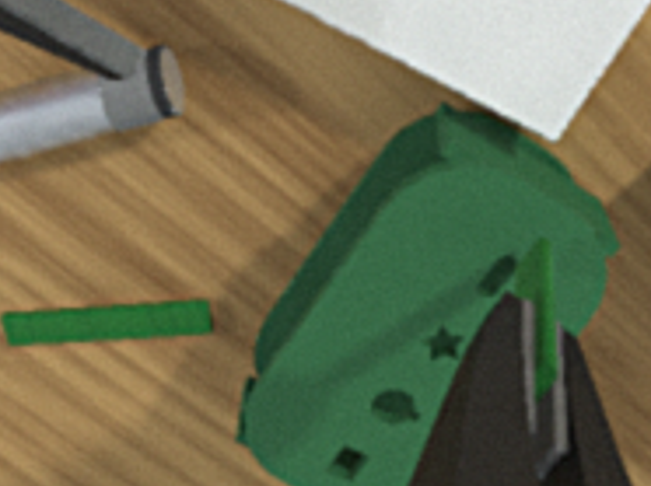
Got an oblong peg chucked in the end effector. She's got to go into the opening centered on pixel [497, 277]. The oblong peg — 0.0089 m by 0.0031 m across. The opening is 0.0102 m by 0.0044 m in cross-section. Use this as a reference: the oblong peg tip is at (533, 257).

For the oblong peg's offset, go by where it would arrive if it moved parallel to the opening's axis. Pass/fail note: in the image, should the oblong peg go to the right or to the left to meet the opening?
To the left
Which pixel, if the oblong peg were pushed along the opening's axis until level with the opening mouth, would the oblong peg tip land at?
(530, 245)
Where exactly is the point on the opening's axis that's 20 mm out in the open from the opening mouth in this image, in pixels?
(510, 337)
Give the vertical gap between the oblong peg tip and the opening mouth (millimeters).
4.5 mm
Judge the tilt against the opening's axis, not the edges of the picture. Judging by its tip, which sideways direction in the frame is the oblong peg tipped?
Right
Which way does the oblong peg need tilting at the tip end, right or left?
Left
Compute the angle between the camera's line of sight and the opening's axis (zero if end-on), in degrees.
32°
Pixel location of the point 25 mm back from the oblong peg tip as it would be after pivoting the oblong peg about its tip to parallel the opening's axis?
(555, 335)
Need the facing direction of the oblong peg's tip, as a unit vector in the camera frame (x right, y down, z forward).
[0.00, -0.35, 0.94]
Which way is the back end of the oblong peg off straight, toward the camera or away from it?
Toward the camera, by 11°.
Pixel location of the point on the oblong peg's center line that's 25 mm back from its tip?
(533, 314)
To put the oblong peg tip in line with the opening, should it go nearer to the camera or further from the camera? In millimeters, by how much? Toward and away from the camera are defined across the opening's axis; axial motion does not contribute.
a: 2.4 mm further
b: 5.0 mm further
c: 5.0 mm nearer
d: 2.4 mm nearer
b
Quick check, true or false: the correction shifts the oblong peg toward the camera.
False
